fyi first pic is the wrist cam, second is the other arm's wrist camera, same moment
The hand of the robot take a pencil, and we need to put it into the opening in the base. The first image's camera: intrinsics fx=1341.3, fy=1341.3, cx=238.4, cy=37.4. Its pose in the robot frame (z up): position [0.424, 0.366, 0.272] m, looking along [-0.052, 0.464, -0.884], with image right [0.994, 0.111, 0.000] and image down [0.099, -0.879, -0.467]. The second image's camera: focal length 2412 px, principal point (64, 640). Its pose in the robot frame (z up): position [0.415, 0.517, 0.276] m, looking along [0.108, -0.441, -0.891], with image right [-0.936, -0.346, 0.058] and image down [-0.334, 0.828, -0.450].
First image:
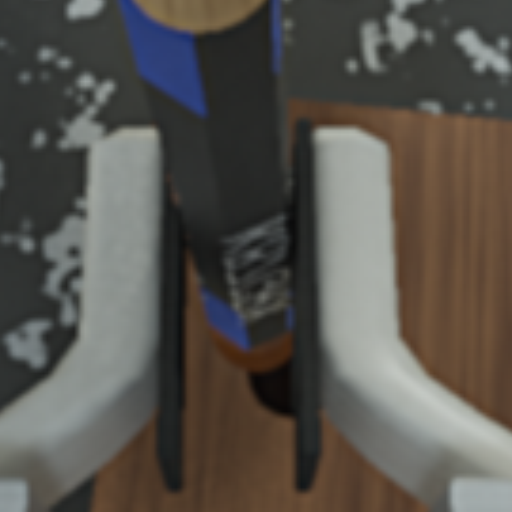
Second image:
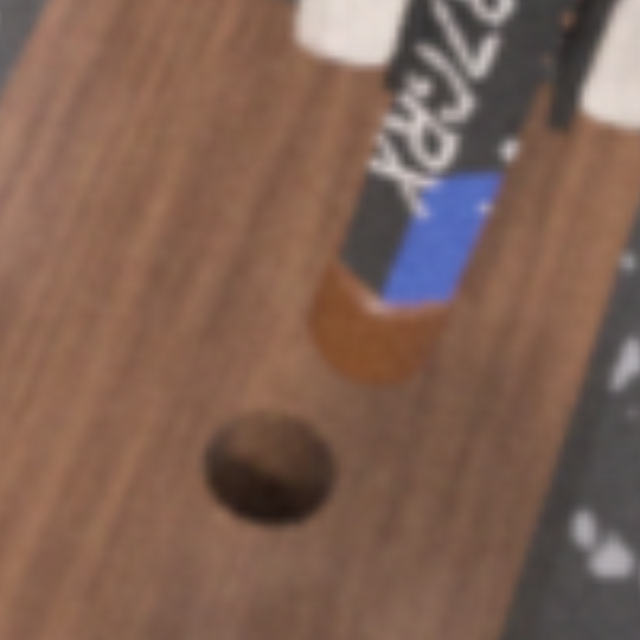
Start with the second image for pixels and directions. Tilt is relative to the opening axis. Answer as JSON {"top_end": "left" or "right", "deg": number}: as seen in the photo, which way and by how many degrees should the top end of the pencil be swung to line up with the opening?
{"top_end": "left", "deg": 3}
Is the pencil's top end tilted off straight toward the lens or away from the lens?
Away from the lens, 2 degrees.
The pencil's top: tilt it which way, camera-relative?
Toward the camera.
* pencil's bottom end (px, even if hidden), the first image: (256, 328)
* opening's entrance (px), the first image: (292, 372)
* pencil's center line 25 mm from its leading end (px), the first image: (246, 265)
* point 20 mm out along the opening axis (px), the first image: (298, 329)
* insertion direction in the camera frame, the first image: [0.00, 0.47, 0.88]
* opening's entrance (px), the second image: (270, 468)
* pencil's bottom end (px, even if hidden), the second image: (368, 338)
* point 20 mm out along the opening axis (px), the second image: (304, 335)
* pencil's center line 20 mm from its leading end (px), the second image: (433, 174)
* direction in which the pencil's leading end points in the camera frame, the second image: [-0.11, 0.46, 0.88]
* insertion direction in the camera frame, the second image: [-0.06, 0.45, 0.89]
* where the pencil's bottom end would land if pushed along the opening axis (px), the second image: (326, 478)
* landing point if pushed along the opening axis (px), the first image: (254, 374)
